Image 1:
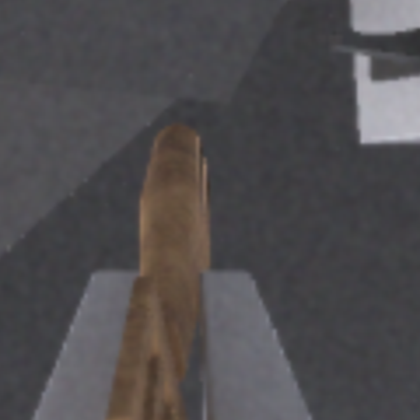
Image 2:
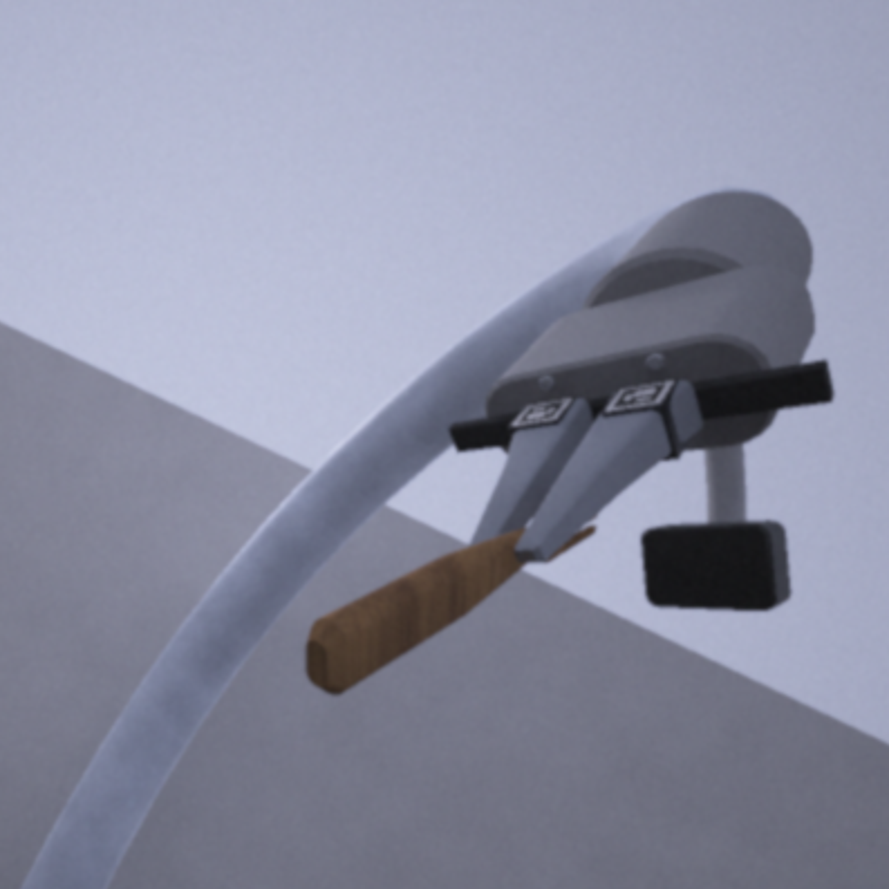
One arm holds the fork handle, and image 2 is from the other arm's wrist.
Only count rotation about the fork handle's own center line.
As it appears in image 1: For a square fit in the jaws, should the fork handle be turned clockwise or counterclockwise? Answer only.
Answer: clockwise
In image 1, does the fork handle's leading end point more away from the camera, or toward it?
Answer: away
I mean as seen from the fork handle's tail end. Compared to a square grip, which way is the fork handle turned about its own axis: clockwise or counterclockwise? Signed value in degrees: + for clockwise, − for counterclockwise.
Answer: -13
